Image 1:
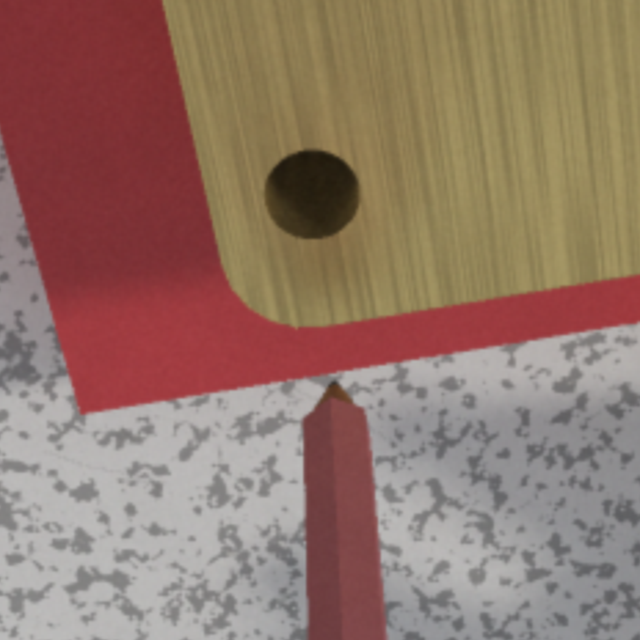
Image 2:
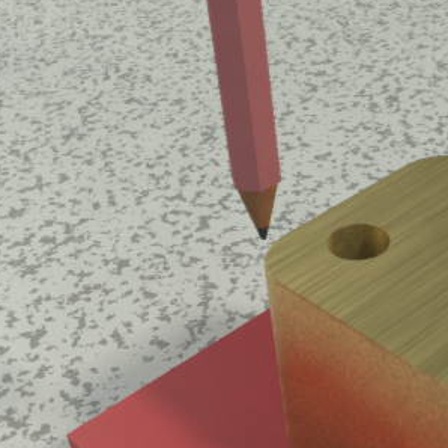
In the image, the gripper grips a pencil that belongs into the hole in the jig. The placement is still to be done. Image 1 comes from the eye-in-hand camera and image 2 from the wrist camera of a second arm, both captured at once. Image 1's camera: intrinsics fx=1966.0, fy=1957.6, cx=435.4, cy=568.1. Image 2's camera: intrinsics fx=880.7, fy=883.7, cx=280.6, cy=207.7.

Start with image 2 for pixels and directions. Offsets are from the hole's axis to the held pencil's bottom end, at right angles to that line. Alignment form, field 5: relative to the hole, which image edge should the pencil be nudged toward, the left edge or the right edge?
Right edge
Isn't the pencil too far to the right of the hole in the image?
No
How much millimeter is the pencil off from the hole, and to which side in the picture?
16 mm to the left
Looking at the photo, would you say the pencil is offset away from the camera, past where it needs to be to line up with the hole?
No
